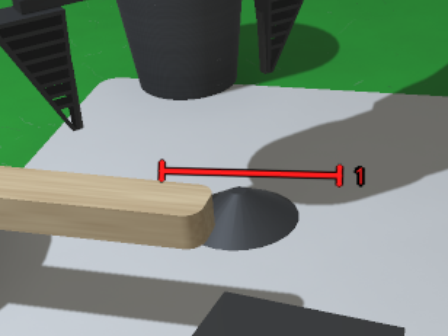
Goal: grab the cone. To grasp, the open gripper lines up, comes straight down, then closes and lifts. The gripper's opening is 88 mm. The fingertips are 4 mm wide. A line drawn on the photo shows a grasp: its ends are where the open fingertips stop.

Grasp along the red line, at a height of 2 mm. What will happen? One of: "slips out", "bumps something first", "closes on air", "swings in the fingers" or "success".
closes on air
